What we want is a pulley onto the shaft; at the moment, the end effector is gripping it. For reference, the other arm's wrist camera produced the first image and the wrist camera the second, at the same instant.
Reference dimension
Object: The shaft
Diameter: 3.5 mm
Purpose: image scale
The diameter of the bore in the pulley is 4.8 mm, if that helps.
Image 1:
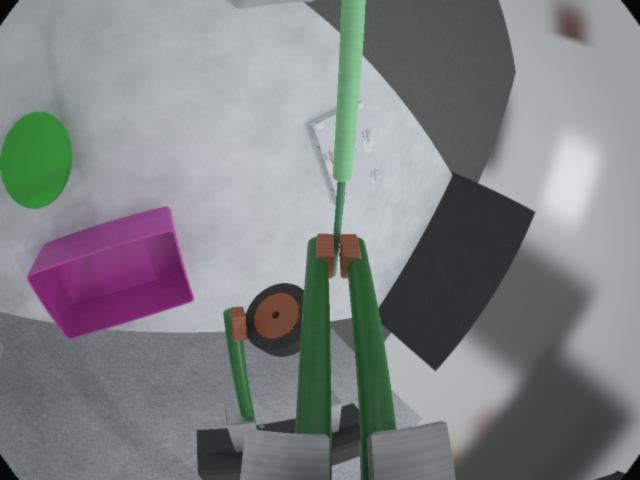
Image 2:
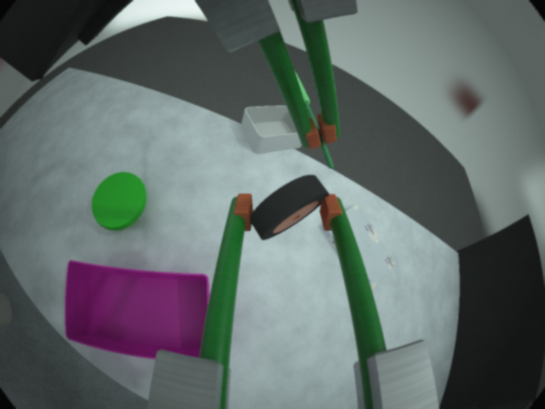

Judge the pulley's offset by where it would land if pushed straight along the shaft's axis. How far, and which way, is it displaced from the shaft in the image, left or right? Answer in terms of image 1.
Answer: 33.0 mm left

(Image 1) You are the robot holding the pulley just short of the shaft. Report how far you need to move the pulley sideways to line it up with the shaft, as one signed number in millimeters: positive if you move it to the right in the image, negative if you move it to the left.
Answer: +33.0 mm

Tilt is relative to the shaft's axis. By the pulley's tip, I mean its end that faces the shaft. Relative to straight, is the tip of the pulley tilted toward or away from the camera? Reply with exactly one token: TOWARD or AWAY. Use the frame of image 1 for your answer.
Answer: TOWARD

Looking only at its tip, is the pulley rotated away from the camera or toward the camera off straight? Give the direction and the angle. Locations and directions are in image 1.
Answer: Toward the camera, 5°

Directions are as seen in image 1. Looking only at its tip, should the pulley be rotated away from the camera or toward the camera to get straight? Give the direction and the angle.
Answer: Away from the camera, 5°

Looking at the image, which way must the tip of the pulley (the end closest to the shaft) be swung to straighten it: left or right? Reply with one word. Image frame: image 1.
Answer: right

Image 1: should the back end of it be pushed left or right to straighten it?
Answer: left

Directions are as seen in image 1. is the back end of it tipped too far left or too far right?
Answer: right

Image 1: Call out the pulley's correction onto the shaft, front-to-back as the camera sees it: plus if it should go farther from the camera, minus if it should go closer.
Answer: +14.3 mm

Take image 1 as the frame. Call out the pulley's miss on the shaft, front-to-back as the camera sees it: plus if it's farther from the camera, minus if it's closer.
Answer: -14.3 mm

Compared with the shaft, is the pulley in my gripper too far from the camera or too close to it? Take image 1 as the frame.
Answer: It's too close to the camera.
